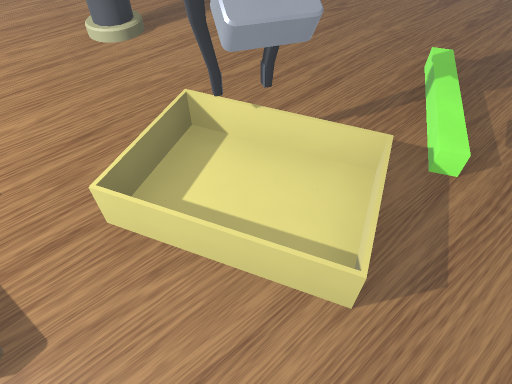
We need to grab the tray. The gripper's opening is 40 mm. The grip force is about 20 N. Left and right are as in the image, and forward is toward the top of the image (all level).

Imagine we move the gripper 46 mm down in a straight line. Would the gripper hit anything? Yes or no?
Yes
